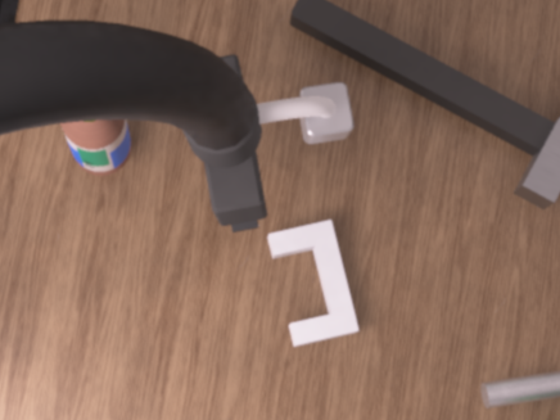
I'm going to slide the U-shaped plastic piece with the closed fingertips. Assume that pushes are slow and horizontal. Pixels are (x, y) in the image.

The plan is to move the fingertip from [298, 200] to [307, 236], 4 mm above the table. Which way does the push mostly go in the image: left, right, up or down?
down

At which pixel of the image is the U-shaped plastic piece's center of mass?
[319, 281]

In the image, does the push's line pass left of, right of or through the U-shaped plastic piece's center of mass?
Through it

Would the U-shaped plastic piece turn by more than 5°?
No
